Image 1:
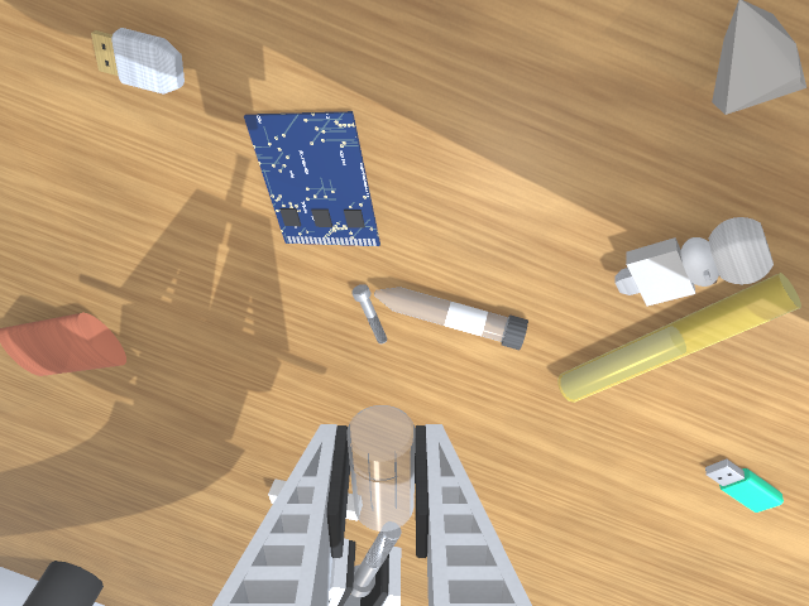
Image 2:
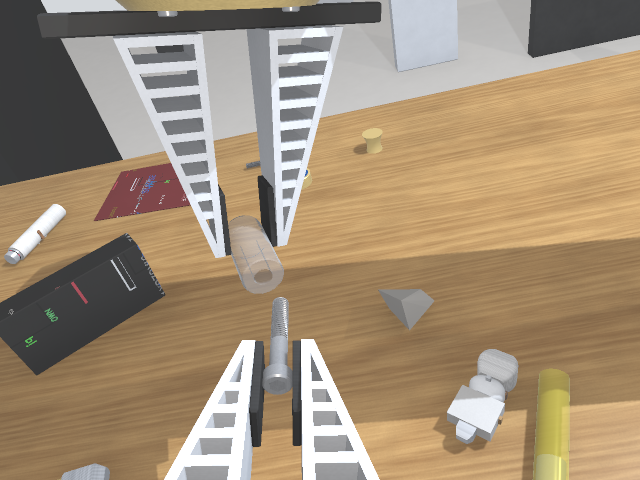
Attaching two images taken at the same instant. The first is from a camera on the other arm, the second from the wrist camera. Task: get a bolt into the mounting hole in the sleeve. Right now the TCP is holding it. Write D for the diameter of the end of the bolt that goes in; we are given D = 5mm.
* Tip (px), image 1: (392, 530)
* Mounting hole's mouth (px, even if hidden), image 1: (384, 504)
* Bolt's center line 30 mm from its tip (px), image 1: (360, 581)
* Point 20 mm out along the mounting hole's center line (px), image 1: (385, 545)
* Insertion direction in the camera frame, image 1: [0.00, -0.74, -0.67]
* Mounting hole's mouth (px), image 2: (263, 277)
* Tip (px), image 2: (280, 302)
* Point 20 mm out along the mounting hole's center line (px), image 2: (281, 317)
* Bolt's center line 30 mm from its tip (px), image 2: (277, 380)
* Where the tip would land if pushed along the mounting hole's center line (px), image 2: (268, 277)
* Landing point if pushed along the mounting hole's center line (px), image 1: (391, 502)

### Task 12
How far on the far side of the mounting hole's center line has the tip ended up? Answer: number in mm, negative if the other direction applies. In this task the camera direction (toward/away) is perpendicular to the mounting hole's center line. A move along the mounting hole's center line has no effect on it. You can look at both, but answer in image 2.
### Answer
1.1

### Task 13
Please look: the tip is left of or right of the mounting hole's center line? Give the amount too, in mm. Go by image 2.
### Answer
Right, 1.5 mm

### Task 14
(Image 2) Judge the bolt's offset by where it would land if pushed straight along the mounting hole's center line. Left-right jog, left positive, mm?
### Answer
1.5 mm

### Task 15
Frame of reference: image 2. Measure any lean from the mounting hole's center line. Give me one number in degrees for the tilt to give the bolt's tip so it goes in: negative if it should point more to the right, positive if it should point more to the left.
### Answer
+17°

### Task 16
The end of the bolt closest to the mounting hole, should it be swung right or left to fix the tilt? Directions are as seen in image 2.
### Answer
It should be swung left.

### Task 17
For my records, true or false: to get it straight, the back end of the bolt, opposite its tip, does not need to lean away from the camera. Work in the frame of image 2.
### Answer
False

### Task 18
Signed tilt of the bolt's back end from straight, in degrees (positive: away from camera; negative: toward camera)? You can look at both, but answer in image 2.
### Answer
-6°
